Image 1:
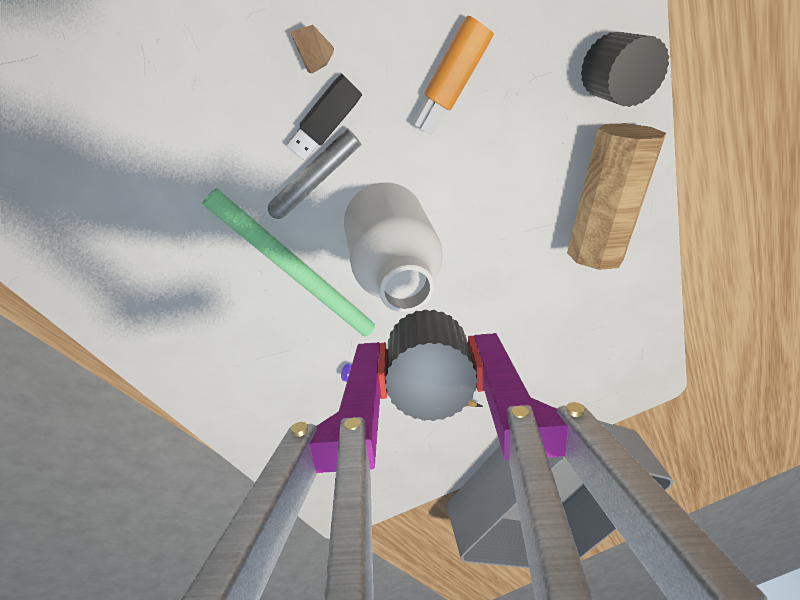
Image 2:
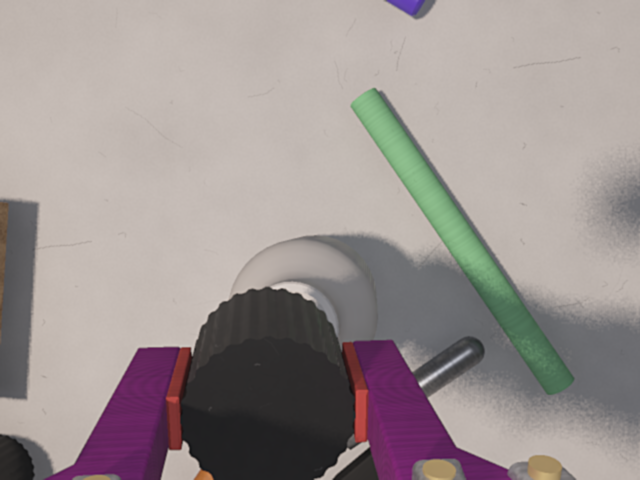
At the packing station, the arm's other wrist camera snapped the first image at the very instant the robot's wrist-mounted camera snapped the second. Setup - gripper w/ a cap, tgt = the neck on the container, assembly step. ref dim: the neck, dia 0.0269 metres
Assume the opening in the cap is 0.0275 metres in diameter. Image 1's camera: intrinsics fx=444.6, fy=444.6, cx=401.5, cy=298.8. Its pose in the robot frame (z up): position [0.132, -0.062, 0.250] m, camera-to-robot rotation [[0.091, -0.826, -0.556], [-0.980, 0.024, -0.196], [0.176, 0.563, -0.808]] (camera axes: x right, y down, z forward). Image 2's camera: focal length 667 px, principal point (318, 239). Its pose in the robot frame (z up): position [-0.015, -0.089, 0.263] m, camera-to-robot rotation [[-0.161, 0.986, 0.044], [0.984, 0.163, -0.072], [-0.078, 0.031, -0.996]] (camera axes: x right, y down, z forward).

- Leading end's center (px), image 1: (427, 345)
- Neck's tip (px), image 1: (407, 289)
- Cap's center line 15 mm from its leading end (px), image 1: (429, 364)
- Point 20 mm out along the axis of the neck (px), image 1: (416, 314)
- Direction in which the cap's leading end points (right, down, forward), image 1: [0.00, -0.39, 0.92]
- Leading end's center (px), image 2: (267, 355)
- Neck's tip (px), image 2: (291, 329)
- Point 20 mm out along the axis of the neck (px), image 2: (281, 342)
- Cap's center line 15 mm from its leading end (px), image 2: (268, 386)
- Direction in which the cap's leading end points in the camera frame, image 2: [-0.08, -0.25, 0.96]
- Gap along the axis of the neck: 39.9 mm
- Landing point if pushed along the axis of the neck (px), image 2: (289, 326)
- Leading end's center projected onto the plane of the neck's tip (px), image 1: (408, 291)
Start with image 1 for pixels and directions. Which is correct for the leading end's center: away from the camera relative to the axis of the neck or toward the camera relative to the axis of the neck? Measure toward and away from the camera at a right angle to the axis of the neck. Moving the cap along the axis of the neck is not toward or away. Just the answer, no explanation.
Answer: Away
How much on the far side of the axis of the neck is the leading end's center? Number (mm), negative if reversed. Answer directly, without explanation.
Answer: 0.9
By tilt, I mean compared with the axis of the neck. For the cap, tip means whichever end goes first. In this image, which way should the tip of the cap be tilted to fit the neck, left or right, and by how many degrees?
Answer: Left, 6 degrees
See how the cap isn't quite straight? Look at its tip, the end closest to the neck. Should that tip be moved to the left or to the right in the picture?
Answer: Left
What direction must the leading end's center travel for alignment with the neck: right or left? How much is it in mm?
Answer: 0.3 mm left
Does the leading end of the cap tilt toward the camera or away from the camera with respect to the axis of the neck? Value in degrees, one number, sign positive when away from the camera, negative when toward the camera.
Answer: 14
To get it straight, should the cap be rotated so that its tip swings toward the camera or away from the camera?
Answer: Toward the camera
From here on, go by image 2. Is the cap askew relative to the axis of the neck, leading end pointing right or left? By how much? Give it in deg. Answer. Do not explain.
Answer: 9° left
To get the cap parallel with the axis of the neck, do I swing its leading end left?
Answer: No
